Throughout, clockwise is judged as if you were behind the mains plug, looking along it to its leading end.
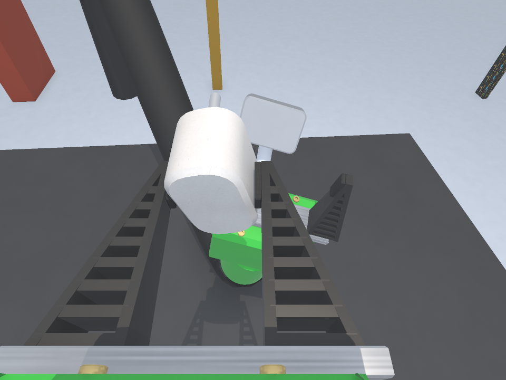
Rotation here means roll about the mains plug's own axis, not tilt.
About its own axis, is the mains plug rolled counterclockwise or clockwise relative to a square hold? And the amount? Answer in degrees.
counterclockwise, 13°
